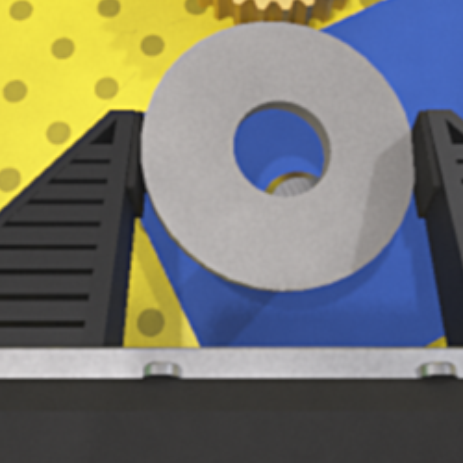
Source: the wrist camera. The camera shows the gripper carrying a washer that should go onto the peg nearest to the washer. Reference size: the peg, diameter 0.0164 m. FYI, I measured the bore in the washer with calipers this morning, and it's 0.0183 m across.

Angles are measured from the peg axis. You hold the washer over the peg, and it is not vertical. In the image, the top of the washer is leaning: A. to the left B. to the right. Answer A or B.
B

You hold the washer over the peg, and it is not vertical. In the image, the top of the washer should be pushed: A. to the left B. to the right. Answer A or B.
A

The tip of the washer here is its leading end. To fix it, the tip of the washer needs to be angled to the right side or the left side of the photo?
It needs to be angled to the right side.

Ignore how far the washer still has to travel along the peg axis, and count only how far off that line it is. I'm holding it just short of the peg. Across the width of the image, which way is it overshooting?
To the left.

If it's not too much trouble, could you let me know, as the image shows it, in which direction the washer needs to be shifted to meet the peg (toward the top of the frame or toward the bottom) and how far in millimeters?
Toward the bottom of the frame, 7.2 mm
